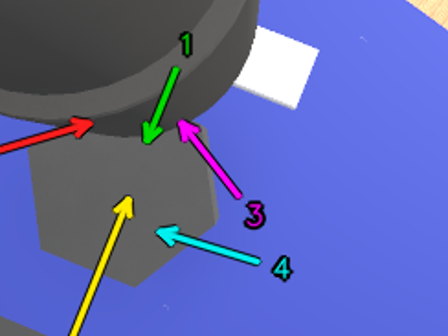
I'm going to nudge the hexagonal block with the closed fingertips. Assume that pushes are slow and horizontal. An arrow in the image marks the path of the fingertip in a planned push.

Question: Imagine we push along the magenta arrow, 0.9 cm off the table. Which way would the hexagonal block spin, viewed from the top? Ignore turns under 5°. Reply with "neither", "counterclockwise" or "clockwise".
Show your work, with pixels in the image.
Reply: The push goes from (238, 196) to (181, 123).
In the image, it goes mostly up.
The center of mass is at (129, 185). Projected to the push's height, it's at (133, 184).
The push's line passes right of the center of mass.
Pushing up, right of the center of mass, turns it counterclockwise.
Answer: counterclockwise
